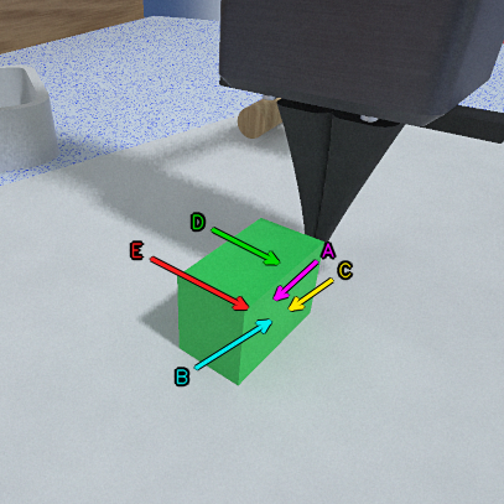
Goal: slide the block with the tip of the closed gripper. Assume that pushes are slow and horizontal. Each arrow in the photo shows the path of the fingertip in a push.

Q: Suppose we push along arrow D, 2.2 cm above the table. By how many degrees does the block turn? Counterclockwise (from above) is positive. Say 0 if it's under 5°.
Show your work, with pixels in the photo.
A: The push goes from (213, 229) to (276, 262).
In the photo, it goes mostly right.
The center of mass is at (250, 296). Projected to the push's height, it's at (251, 283).
The push's line passes above the center of mass.
Pushing right, above the center of mass, turns it clockwise.
Answer: -32
